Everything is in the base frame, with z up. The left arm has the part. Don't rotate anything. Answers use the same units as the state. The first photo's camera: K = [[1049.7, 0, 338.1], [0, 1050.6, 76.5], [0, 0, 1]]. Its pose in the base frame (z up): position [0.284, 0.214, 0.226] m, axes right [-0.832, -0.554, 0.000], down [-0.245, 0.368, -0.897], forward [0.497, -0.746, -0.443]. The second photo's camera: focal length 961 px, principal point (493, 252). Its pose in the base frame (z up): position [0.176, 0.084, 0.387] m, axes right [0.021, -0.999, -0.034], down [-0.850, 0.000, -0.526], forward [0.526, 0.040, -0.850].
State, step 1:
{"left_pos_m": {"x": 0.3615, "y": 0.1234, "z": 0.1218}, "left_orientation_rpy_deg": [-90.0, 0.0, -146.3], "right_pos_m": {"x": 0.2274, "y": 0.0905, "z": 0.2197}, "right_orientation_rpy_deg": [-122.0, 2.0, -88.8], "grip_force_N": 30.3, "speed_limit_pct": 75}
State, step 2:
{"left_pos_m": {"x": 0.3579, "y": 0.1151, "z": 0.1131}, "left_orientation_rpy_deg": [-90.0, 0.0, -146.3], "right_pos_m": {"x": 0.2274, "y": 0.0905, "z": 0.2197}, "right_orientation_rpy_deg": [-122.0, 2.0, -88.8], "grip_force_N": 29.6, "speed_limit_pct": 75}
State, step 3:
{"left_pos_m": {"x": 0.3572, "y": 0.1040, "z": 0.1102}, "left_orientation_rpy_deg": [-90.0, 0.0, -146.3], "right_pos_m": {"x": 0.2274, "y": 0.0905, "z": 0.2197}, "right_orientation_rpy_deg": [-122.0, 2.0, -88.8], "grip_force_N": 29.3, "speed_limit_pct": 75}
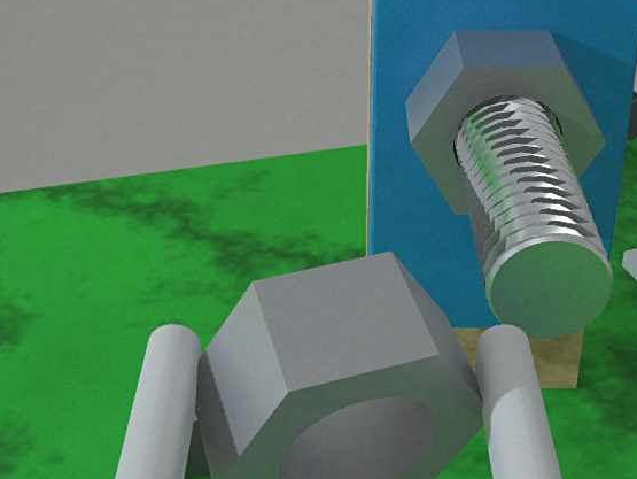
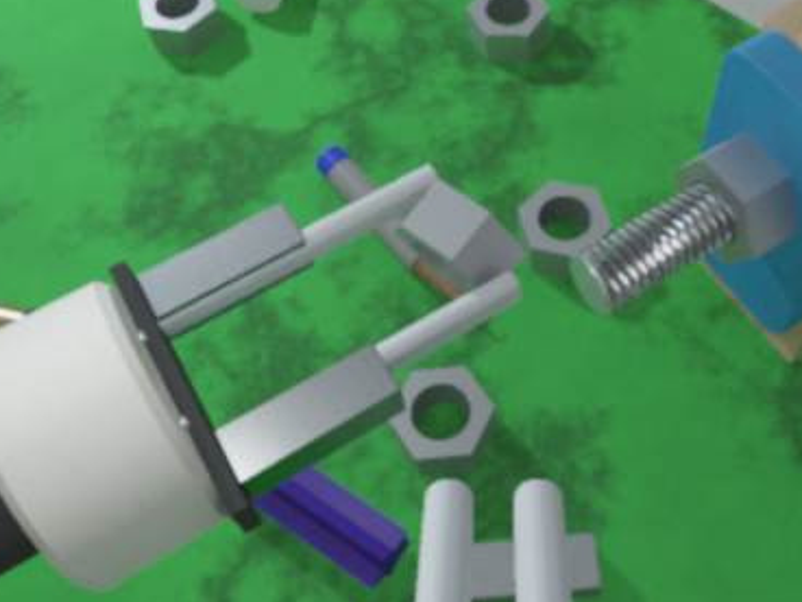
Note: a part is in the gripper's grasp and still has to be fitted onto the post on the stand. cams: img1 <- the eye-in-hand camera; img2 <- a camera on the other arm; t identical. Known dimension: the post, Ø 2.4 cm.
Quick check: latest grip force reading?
29.3 N
